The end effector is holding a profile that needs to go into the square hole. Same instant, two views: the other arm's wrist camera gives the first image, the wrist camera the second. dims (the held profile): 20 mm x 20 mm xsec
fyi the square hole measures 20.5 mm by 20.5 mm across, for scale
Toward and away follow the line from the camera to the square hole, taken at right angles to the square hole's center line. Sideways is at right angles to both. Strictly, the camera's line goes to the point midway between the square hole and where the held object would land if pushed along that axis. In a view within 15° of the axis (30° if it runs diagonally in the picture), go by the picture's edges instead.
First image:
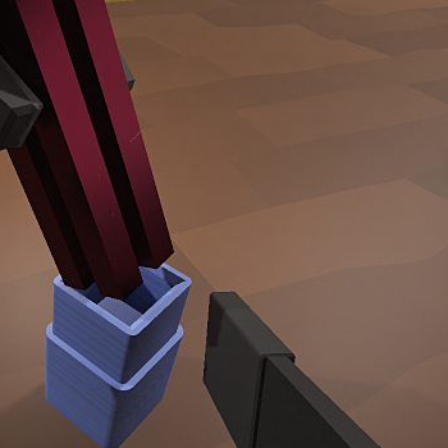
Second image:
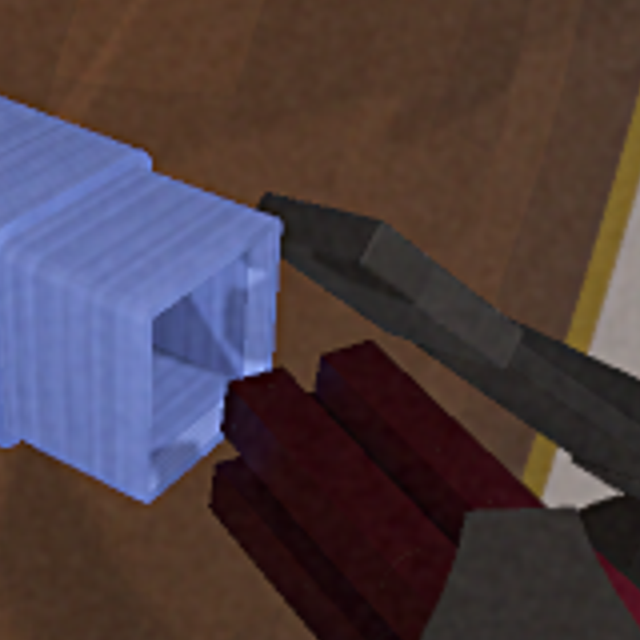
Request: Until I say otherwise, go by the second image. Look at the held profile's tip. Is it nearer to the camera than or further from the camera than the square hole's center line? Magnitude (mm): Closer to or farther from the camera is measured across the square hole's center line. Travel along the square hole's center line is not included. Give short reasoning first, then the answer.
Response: The second image: tip at [289, 424], square hole at [212, 360]
The first image: tip at [118, 269], square hole at [123, 280]
Let g be the gap along the axis, d the offset away from the second image's camera, and s the offset downward in the second image
s ≈ 3.5 mm
In the second image it looks 11.3 mm out along the axis: 0.9 g + 0.44 d - 0.01 s = 11.3
In the first image it looks 2.6 mm out along the axis: 0.72 g - 0.66 d - 0.21 s = 2.6
Solving: g = 9.8 mm, d = 5.7 mm
Answer: Further, 5.7 mm
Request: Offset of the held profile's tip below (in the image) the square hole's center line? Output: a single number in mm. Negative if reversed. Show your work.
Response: Tip at [289, 424], square hole at [212, 360]
Gap along the axis ≈ 9.8 mm
Pushed straight in, it lands at [220, 394]
Its miss has a component of 28.9 px toward the bottom of the picture
Scale that way ≈ 8.27 px/mm
Offset = 28.9 / 8.27 = 3.5 mm
Answer: 3.5
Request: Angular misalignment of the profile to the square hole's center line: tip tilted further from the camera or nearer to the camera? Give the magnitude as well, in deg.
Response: Further, 16 degrees
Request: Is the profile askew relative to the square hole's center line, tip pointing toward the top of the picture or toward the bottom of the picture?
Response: Up
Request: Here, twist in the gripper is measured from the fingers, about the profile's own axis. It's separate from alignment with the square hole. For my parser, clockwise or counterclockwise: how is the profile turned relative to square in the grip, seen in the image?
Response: clockwise
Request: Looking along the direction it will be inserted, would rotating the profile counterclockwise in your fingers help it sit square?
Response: Yes
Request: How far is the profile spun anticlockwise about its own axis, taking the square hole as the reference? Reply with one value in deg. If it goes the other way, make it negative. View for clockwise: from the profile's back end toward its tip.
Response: -1
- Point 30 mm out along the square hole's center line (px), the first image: [138, 187]
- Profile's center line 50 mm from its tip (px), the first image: [45, 61]
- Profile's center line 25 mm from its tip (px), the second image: [417, 561]
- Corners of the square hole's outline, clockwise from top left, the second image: [162, 326], [264, 251], [255, 388], [160, 470]
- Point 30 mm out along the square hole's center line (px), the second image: [441, 452]
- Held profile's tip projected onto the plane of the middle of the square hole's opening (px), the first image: [114, 296]
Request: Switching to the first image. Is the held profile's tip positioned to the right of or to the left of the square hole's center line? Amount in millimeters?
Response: Left, 1.7 mm
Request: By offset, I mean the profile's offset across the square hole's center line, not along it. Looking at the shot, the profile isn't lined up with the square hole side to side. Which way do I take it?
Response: Right
